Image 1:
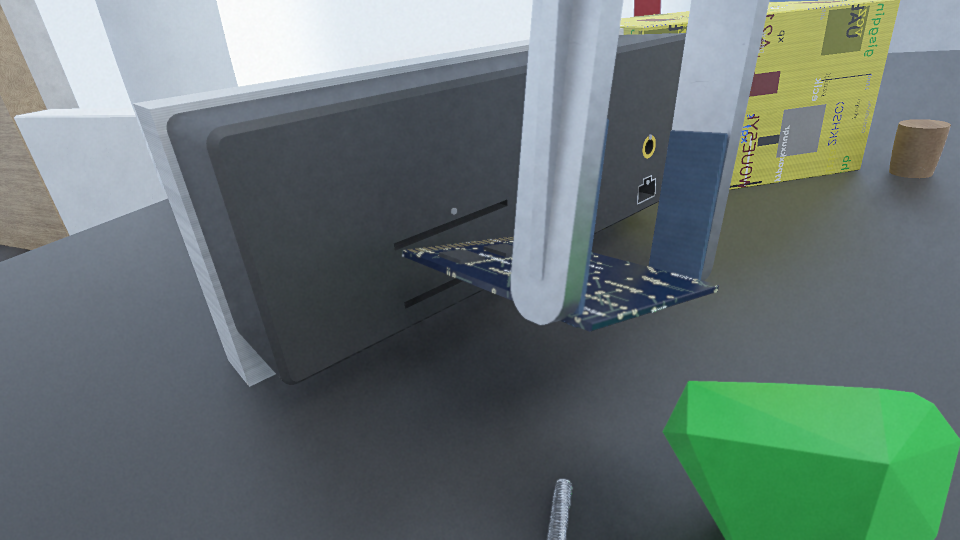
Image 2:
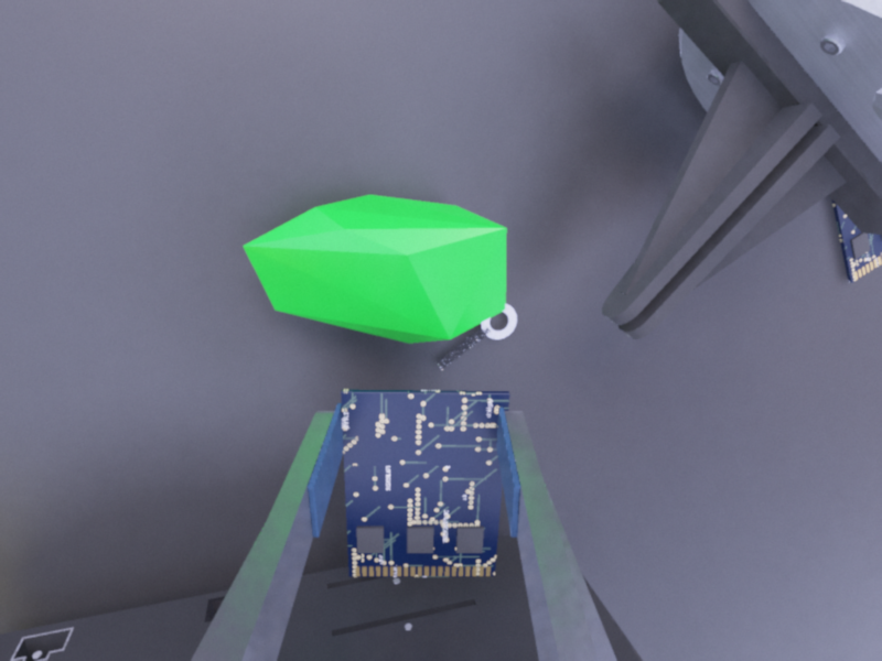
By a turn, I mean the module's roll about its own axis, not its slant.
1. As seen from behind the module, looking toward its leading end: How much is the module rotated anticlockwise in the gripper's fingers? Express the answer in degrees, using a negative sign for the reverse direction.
2

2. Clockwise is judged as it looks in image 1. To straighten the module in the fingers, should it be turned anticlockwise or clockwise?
Clockwise

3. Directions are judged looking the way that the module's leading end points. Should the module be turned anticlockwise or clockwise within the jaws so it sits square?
Clockwise

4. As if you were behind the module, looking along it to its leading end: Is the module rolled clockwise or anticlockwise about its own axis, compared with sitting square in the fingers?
Anticlockwise
